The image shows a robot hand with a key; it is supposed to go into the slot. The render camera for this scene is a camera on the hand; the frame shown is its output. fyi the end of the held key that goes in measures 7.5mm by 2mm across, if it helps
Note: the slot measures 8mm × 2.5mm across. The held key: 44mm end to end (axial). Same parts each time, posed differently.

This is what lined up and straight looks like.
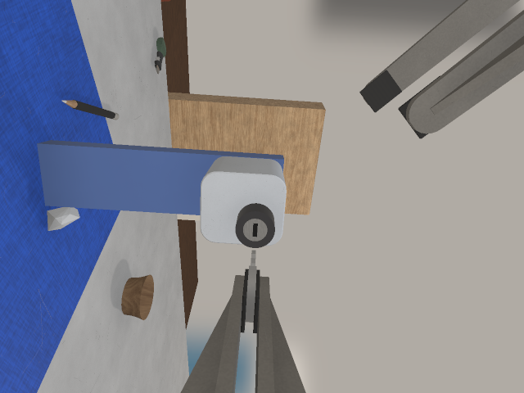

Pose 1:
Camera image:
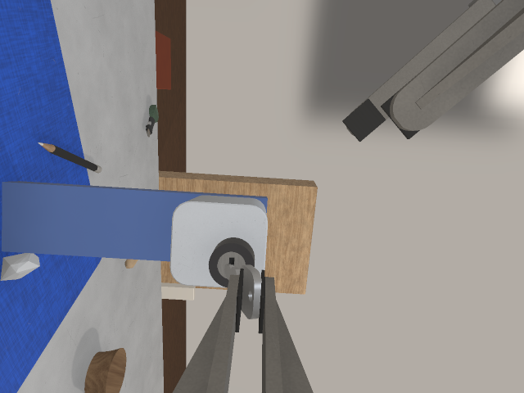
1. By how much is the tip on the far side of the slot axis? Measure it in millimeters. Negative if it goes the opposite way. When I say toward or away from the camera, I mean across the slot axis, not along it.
0.9
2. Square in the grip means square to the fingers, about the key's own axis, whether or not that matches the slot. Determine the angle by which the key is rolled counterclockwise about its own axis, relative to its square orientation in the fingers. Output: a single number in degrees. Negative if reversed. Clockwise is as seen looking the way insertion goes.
0
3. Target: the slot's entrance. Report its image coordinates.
(231, 265)
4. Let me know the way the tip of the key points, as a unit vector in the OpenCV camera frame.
[-0.35, -0.08, 0.93]

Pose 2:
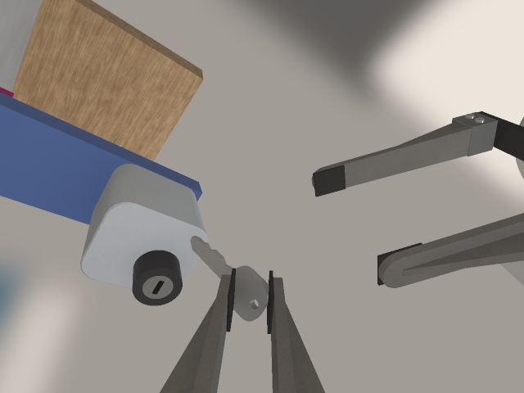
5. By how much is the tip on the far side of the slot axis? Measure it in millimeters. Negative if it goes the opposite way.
-24.9
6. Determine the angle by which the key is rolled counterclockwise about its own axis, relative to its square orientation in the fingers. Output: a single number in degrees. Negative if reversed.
-34
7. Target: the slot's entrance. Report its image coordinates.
(158, 287)
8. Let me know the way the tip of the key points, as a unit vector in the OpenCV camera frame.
[-0.70, -0.57, 0.44]
